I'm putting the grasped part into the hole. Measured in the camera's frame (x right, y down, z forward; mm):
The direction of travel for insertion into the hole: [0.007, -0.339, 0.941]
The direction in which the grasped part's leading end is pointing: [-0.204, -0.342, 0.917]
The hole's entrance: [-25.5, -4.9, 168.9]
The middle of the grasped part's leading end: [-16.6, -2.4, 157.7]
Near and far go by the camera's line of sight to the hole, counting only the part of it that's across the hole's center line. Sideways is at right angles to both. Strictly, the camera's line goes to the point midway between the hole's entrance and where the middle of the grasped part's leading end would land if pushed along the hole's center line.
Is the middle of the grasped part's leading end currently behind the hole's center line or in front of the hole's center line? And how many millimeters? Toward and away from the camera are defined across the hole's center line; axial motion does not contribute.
in front, 4.9 mm
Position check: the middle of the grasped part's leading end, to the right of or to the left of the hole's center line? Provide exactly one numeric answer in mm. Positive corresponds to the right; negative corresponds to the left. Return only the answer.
7.7
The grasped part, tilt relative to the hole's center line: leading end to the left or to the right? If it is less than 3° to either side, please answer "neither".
left
